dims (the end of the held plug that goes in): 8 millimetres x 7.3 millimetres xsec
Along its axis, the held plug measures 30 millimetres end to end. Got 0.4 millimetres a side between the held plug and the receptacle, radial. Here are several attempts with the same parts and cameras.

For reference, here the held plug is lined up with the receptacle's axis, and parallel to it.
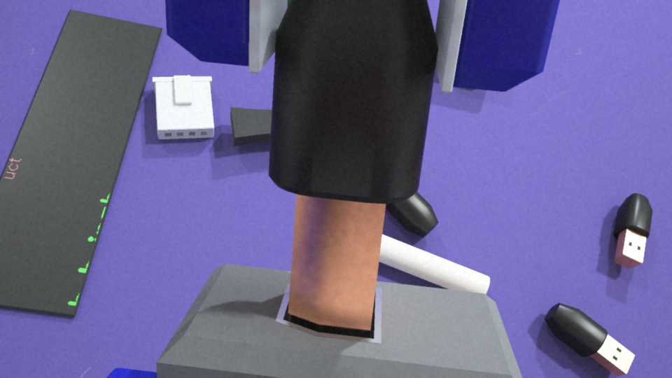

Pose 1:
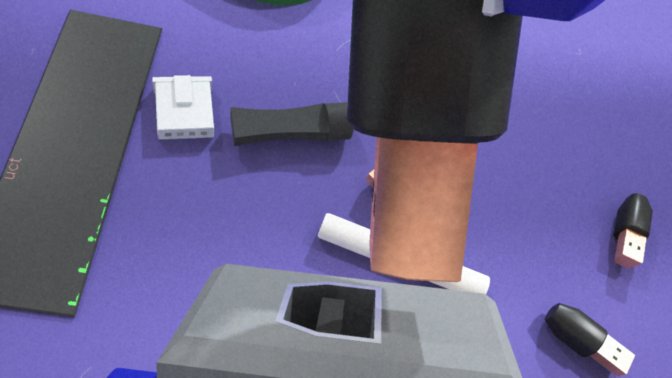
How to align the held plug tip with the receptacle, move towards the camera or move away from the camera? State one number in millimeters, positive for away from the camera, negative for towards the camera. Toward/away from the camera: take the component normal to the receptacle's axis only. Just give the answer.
0
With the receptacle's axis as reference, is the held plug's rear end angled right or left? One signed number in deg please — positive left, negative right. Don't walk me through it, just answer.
+3

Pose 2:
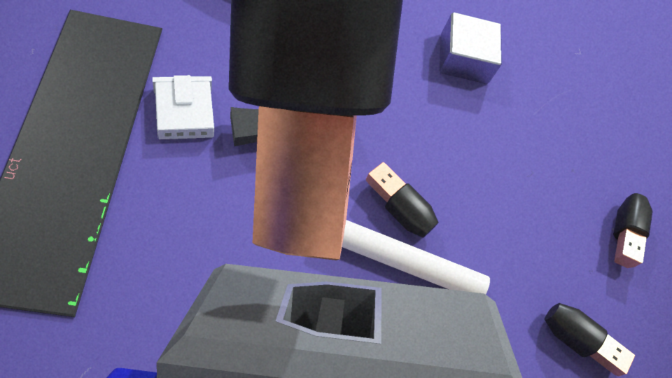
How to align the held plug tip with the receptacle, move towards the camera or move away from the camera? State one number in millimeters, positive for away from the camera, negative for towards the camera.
+1
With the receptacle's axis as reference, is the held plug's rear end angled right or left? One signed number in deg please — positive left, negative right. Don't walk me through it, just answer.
0
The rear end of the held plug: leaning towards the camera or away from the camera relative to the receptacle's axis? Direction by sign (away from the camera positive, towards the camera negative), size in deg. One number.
0

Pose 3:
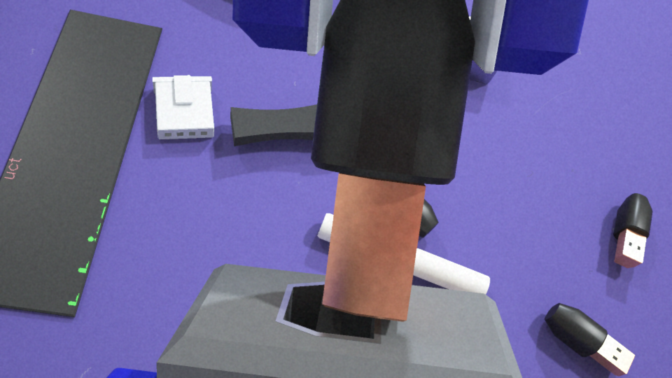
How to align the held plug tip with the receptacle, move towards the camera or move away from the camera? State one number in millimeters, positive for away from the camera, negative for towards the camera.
0
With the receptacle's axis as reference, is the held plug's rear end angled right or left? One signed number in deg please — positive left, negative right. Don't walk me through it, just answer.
-1
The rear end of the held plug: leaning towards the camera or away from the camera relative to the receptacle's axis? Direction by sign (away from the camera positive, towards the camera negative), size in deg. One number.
+12

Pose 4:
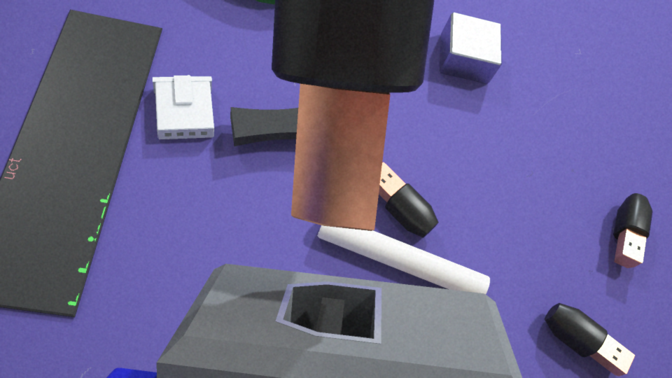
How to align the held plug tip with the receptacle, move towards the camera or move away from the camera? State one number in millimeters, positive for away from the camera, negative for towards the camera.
-2
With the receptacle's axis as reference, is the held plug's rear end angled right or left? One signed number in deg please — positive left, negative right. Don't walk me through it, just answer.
0
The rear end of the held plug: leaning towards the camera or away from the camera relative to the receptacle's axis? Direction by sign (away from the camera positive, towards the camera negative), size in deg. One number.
0

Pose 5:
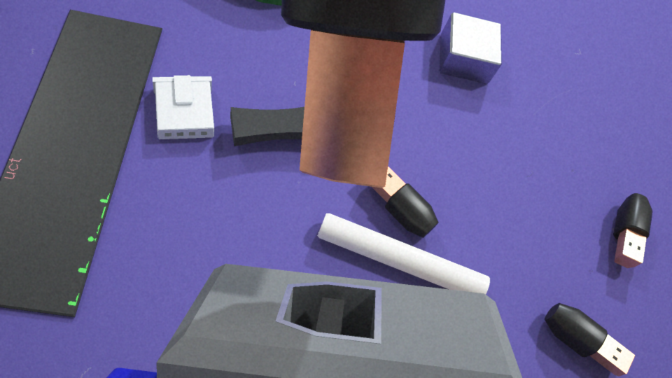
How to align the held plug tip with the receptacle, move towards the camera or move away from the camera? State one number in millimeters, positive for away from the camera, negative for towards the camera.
-2
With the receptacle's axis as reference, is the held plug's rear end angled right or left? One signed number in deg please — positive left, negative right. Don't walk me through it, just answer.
-1
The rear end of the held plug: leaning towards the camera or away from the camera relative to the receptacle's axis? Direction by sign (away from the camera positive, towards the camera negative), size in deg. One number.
-3

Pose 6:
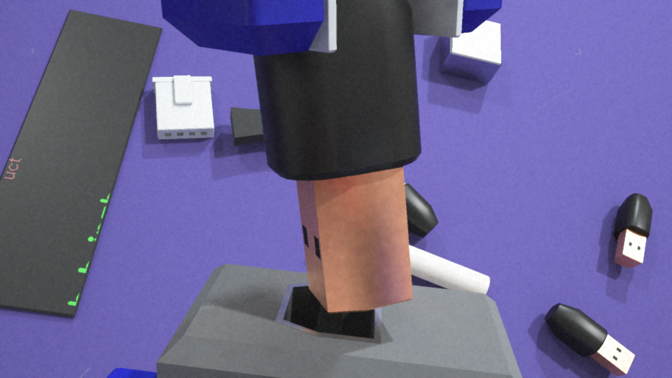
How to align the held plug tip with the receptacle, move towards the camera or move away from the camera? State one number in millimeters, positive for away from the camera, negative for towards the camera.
+1
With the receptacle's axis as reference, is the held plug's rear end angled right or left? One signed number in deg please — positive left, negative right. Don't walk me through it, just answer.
+11
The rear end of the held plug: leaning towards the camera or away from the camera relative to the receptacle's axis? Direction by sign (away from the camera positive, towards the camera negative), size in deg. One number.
+4

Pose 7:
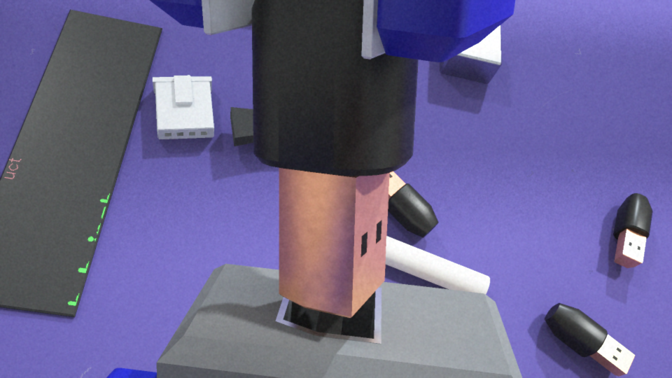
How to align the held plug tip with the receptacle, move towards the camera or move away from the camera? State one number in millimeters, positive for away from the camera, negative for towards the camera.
+1
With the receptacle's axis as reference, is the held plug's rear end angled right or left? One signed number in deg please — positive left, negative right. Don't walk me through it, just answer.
+4
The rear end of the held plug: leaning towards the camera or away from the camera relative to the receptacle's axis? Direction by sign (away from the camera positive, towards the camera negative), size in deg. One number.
+4
